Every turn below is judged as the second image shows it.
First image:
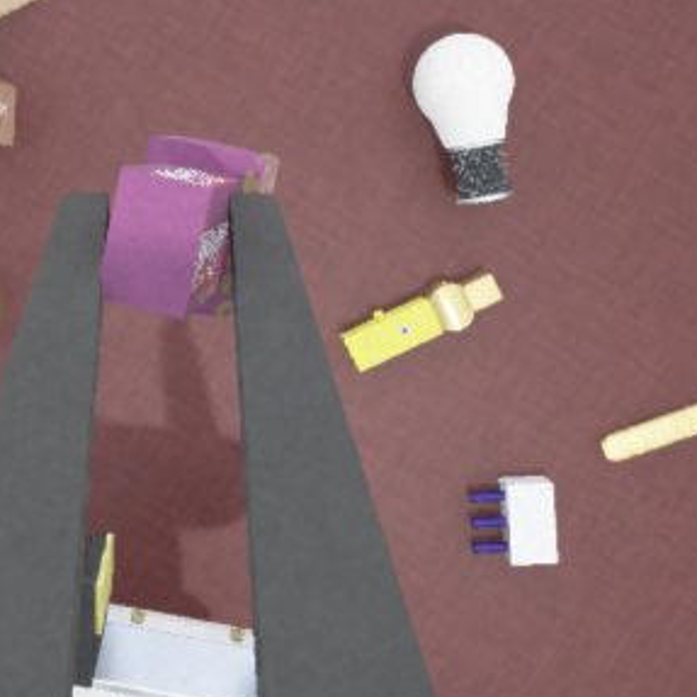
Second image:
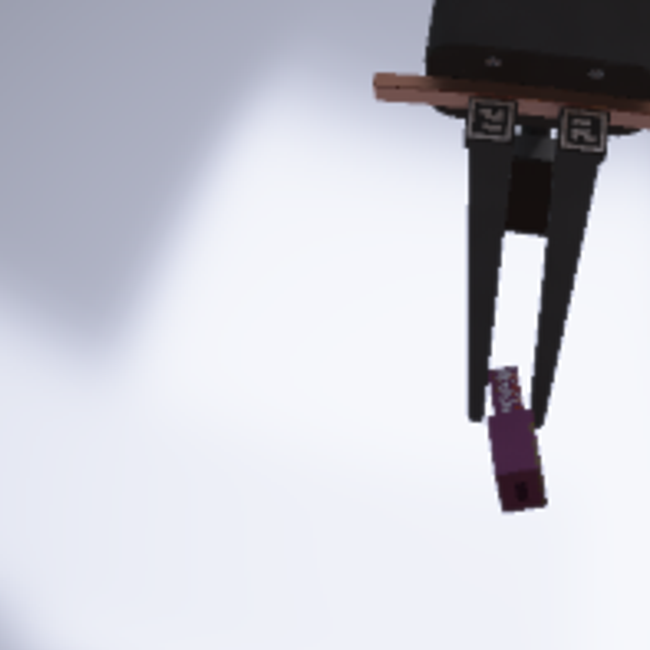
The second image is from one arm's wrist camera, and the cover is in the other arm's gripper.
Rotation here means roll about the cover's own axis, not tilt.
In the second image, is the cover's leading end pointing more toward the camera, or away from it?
Toward
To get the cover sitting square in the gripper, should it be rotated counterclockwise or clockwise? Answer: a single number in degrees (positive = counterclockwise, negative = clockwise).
-11.6
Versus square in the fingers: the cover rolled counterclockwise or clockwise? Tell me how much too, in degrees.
11.6° counterclockwise
